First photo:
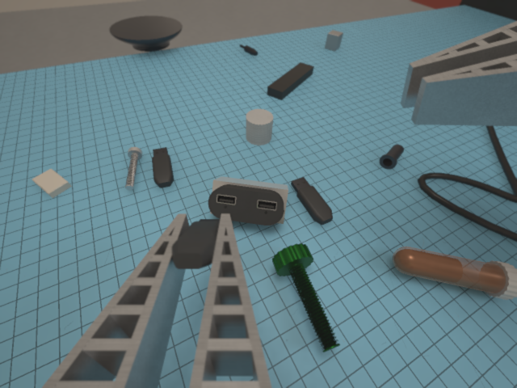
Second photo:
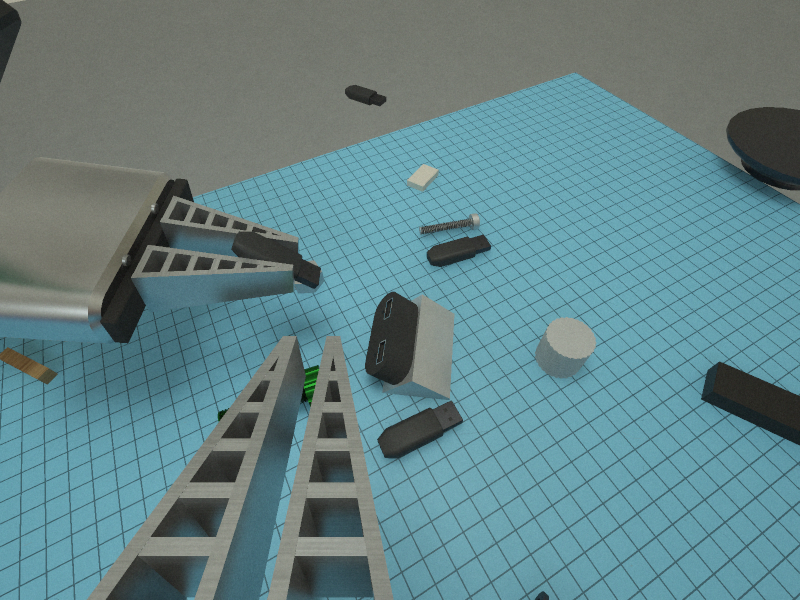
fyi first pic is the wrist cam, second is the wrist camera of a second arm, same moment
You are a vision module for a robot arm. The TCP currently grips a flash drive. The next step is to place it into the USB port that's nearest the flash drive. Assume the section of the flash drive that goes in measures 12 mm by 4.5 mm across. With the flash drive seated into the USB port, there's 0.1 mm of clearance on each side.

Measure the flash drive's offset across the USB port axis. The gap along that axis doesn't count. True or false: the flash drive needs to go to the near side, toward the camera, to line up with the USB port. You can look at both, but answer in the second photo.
True

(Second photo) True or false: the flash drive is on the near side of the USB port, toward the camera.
False

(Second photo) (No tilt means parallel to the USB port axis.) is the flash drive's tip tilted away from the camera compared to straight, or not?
yes

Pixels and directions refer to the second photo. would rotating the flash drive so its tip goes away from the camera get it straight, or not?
no

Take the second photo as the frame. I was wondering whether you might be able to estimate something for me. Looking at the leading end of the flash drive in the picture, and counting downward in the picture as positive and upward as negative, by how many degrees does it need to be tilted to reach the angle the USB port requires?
+4°

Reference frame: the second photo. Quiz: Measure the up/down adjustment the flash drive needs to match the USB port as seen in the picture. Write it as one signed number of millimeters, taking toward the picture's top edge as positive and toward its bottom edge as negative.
+4.0 mm

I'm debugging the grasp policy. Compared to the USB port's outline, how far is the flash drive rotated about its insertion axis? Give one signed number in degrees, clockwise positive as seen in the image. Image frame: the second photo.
-7°
